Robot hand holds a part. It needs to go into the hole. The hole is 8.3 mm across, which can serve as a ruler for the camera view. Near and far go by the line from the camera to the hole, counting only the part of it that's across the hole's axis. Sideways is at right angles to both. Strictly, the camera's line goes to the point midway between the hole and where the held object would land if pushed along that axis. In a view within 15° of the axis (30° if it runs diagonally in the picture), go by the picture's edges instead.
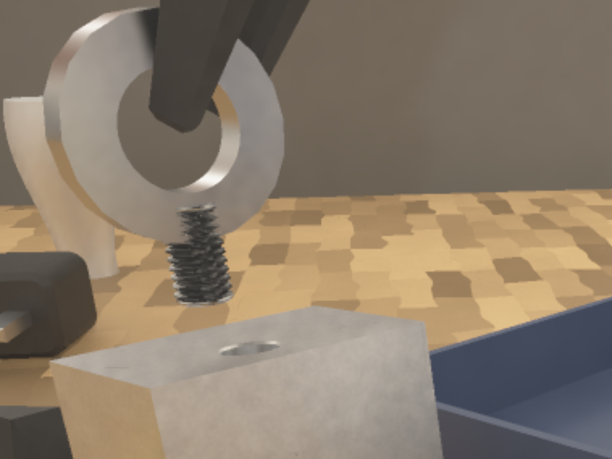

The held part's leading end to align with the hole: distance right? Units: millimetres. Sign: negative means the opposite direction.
+4.6

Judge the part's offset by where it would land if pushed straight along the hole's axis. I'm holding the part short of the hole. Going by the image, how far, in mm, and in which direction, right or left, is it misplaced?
4.6 mm, left

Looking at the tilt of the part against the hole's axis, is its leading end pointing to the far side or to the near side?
far side

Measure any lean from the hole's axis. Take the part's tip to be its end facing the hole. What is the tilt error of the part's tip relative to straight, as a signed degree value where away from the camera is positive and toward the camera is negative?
+5°
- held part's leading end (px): (205, 300)
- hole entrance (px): (249, 348)
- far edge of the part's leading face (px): (204, 293)
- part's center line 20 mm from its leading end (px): (178, 158)
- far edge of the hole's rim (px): (248, 342)
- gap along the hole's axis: 7.5 mm
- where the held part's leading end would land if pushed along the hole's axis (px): (215, 350)
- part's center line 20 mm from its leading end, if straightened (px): (176, 157)
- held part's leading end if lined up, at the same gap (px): (240, 297)
